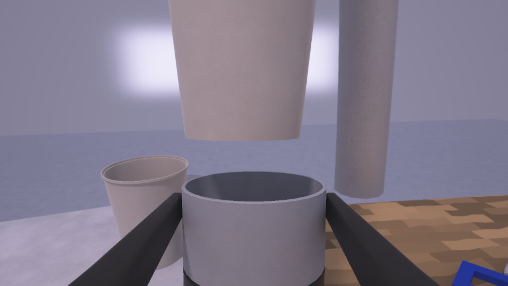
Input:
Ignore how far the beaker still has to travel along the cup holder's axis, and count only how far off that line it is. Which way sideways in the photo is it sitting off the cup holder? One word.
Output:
left
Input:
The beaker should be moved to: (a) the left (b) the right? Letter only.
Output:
b
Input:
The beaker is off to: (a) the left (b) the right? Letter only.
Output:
a
